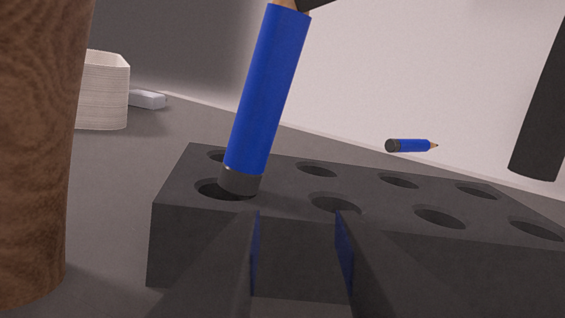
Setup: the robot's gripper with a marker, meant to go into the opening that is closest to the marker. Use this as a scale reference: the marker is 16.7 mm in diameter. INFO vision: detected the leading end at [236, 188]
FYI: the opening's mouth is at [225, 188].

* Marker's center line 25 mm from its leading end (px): [254, 130]
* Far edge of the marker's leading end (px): [237, 182]
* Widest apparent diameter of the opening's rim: 54 px
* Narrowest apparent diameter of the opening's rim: 19 px
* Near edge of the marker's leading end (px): [236, 195]
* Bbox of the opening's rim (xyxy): [198, 179, 252, 199]
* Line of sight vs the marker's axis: 69°
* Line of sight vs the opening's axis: 69°
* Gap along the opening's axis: 1.1 mm
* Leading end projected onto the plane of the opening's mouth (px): [236, 191]
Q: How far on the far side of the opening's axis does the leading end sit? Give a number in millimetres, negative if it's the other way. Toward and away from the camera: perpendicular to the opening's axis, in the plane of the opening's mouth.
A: -1.6
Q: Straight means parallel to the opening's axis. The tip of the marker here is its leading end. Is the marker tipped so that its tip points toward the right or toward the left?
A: Its tip points toward the left.
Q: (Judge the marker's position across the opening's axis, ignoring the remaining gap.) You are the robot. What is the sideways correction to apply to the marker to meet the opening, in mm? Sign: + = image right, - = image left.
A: -4.4 mm
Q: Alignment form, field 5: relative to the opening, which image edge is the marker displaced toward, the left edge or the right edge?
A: Right edge
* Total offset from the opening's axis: 4.6 mm
